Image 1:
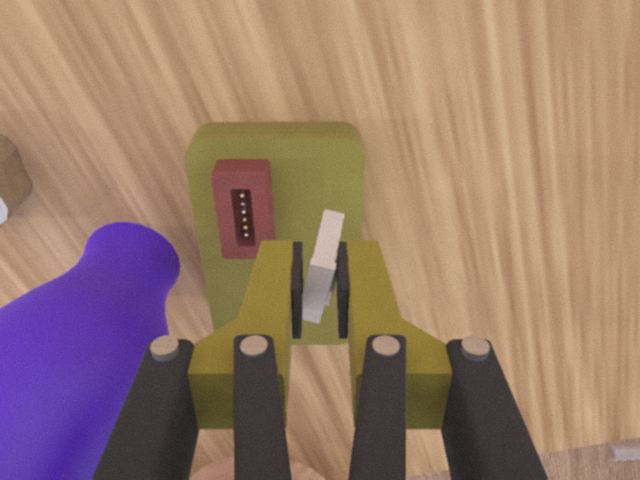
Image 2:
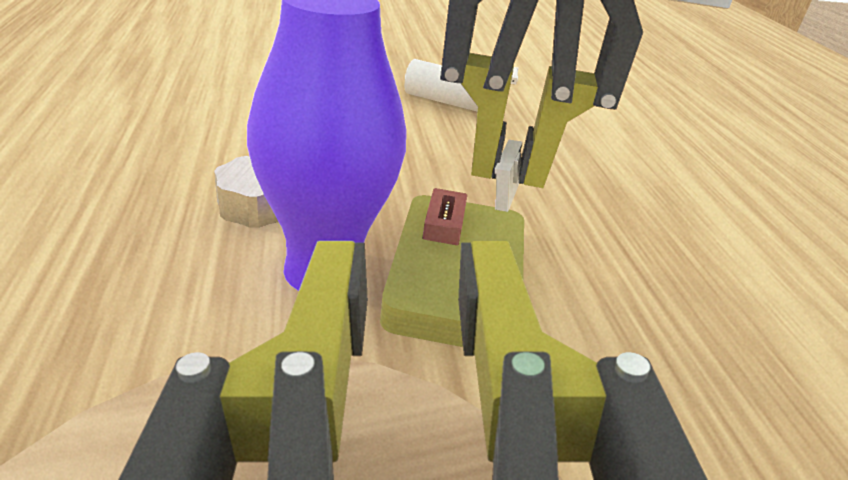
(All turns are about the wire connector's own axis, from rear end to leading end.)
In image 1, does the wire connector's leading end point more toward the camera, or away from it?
away
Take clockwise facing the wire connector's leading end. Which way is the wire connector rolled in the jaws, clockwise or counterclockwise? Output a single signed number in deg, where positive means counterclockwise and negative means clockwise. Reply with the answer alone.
+10
